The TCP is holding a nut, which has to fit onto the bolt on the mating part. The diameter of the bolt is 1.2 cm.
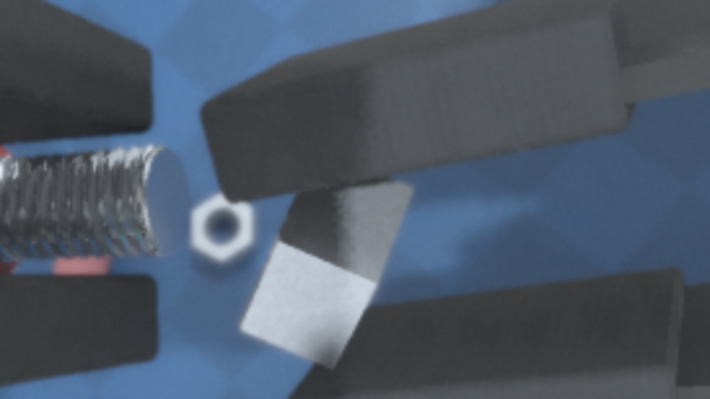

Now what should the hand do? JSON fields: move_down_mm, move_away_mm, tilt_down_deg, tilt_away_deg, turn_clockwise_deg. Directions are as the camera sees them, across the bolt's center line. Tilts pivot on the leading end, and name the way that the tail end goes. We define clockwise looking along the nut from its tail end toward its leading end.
{"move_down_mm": -4.3, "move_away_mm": -1.6, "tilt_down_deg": -26, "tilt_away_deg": -19, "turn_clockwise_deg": 0}
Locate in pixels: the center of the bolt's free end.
(169, 200)
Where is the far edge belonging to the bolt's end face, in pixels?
(191, 200)
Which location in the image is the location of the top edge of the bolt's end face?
(166, 144)
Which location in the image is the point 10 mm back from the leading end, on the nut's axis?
(367, 275)
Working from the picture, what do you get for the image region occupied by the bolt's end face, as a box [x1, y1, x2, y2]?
[144, 144, 191, 254]
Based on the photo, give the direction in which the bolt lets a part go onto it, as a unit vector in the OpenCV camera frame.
[-0.92, 0.02, 0.39]
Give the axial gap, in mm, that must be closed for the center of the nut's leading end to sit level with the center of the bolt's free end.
11.2 mm
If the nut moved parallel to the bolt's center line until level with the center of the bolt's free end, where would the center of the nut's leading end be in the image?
(177, 240)
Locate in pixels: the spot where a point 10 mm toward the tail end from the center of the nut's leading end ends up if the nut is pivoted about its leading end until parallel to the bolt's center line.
(372, 232)
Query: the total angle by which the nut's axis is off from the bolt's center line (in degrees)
32 deg
